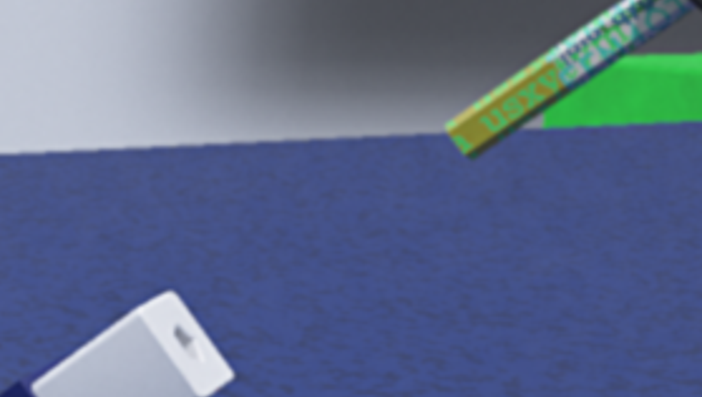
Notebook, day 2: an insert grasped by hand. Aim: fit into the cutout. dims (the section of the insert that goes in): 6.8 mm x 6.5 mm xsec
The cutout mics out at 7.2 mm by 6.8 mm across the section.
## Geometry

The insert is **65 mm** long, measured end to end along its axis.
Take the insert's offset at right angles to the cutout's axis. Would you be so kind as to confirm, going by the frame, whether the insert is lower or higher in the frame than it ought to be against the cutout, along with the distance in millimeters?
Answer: Higher, 1 mm
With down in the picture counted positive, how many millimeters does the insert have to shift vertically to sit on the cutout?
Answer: 1 mm
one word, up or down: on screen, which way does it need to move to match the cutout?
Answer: down
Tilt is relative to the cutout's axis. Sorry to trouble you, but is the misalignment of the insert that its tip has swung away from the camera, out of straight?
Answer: No
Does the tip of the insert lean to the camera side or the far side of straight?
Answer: It leans to the camera side, by 4°.
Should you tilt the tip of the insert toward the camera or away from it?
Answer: away
